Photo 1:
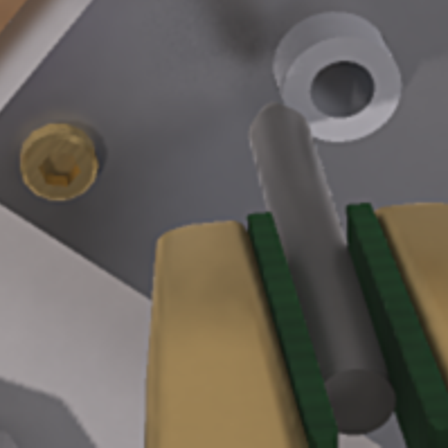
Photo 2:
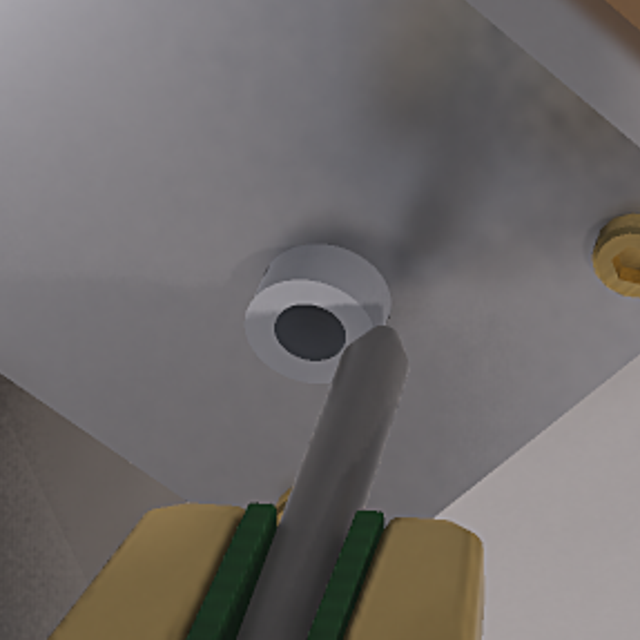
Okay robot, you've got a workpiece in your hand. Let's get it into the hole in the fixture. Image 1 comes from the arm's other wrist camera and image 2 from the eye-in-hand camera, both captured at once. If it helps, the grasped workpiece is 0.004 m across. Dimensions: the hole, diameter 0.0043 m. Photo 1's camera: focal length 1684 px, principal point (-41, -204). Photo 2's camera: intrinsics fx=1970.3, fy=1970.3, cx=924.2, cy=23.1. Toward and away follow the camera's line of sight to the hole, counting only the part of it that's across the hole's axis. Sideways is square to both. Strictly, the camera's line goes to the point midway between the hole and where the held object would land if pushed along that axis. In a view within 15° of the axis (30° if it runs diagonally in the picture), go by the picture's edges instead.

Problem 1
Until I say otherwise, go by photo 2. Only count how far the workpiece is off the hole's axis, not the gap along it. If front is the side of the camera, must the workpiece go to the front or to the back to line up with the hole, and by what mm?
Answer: To the back, 2.6 mm.

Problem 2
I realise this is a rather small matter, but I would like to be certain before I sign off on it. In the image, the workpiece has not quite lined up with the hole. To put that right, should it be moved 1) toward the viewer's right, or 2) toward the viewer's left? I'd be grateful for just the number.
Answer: 2

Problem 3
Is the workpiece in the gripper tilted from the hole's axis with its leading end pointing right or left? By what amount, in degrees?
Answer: 2° left

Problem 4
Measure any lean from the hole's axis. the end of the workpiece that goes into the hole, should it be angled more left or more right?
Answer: right

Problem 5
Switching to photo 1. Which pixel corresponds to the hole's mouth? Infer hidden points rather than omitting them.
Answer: (342, 89)

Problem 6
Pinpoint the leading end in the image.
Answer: (274, 115)

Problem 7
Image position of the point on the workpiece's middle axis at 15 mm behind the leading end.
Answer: (310, 243)

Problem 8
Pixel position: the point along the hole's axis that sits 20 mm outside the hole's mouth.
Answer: (418, 264)

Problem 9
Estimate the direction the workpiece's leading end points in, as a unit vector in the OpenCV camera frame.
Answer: [0.04, -0.32, 0.95]

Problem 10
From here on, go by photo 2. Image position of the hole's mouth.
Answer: (310, 332)

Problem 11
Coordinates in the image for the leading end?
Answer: (383, 338)

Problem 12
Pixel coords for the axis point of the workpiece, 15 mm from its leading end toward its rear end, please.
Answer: (322, 516)

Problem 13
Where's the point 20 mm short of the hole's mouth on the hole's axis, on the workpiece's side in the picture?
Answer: (199, 572)

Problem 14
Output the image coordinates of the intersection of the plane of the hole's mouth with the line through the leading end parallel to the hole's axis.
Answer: (388, 327)

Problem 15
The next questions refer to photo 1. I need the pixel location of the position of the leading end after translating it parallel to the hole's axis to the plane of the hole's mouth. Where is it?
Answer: (271, 107)
